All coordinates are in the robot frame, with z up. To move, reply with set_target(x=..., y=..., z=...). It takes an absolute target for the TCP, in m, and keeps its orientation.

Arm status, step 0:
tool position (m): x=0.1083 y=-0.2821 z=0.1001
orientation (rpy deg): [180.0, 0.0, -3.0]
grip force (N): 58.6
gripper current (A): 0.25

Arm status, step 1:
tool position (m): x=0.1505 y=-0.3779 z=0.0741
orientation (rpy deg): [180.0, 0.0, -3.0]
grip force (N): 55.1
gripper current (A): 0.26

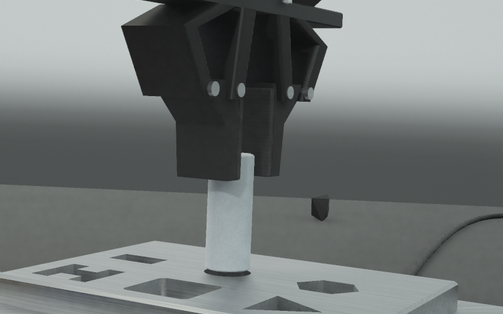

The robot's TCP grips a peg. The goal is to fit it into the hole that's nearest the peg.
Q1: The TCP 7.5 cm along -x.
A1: set_target(x=0.0755, y=-0.3779, z=0.0741)
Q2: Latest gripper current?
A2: 0.26 A
